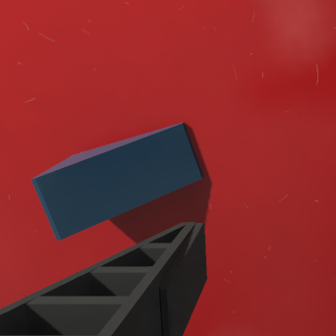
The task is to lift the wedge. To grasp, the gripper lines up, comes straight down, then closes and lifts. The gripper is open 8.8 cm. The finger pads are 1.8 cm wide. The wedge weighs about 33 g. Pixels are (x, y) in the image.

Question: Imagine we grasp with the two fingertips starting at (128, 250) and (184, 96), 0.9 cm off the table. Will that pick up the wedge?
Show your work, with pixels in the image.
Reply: Way in: clear.
The fingers overlap it by 1.5 cm from their tips.
They meet a corner or a slope.
That's too steep for friction to hold.
Answer: No.
